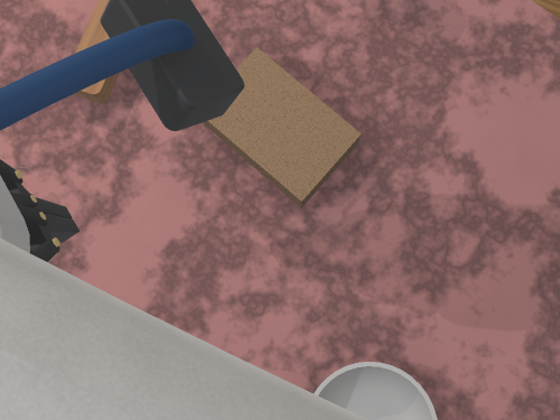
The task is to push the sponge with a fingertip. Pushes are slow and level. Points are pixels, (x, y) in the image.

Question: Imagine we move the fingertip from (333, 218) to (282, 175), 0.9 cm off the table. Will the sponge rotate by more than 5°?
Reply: Yes
